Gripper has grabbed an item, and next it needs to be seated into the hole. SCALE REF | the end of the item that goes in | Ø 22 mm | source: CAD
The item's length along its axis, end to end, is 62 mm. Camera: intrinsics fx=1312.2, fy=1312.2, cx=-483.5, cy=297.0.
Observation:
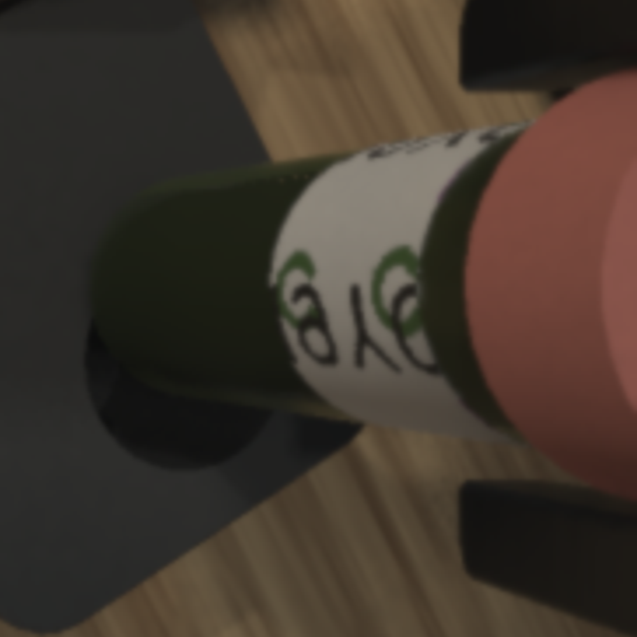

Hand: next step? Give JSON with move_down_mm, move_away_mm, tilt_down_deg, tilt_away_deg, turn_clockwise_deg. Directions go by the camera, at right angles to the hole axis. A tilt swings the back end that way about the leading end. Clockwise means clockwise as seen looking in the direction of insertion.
{"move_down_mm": 7.5, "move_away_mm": 1.3, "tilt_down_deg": -1, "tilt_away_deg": 7, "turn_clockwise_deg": 0}

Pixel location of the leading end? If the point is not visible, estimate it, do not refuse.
(192, 286)

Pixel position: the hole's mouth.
(186, 360)

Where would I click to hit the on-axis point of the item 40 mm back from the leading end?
(512, 284)

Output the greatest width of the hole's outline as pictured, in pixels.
221 px

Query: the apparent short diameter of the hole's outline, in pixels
199 px

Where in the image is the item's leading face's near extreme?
(94, 283)

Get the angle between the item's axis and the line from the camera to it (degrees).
29 degrees

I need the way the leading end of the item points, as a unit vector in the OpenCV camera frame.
[-0.04, -0.01, 1.00]

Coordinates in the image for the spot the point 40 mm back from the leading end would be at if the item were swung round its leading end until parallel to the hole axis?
(577, 281)

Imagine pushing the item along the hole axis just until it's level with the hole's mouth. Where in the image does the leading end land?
(176, 286)

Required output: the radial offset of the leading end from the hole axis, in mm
7.6 mm
